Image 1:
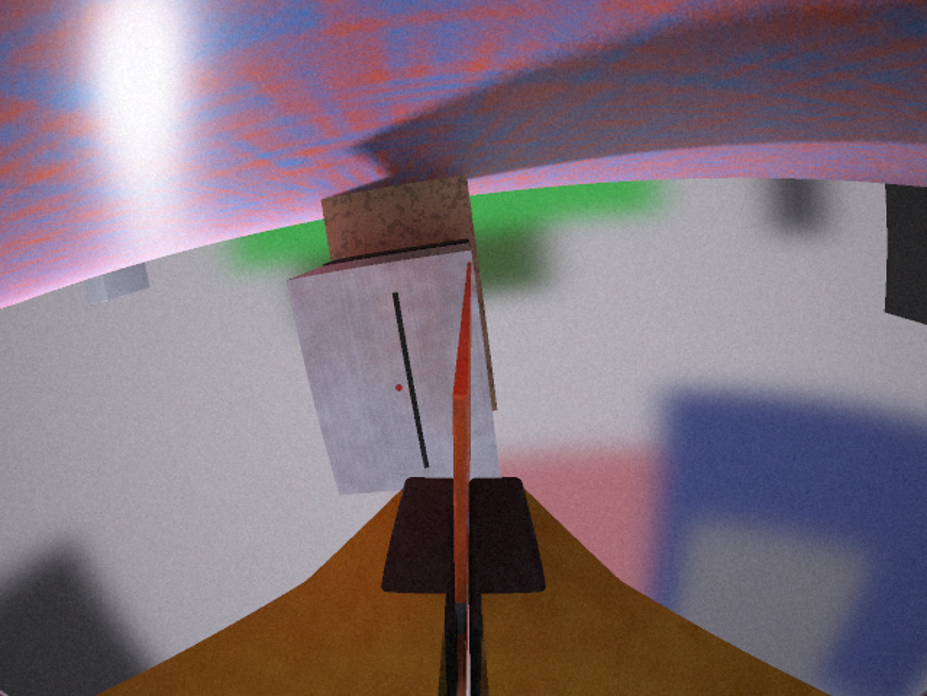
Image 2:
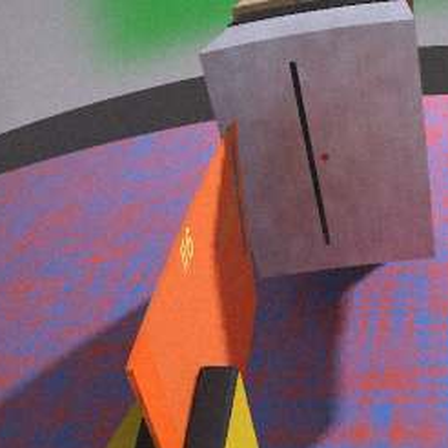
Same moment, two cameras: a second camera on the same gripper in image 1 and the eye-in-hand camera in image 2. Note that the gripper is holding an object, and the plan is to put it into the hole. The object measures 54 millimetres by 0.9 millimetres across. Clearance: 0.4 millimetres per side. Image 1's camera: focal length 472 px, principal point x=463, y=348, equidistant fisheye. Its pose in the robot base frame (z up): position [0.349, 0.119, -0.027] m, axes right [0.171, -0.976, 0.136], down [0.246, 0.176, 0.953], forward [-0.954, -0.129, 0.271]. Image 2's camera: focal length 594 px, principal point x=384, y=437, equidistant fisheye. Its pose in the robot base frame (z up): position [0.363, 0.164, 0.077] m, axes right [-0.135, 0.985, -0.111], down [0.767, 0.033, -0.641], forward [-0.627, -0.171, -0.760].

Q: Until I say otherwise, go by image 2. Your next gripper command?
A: Twist the object 8° counterclockwise, as seen from its rear end. Move the object 12.5 mm right and 14.2 mm to the near side. Then slide it straight in.
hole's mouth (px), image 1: x=411, y=385
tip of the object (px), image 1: x=469, y=369
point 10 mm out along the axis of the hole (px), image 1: x=407, y=398
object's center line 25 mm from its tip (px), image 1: x=468, y=408
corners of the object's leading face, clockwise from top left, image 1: x=467, y=267, x=471, y=267, x=470, y=458, x=467, y=458
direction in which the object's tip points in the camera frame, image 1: [0.02, -0.27, 0.96]
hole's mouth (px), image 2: x=311, y=159
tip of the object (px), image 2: x=244, y=217
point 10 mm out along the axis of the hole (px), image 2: x=308, y=174
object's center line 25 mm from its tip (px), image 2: x=230, y=270
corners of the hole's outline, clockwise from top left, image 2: x=289, y=65, x=295, y=64, x=330, y=242, x=324, y=243
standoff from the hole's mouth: 14.1 mm
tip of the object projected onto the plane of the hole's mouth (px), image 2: x=253, y=193
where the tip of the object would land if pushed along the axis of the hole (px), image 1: x=468, y=353
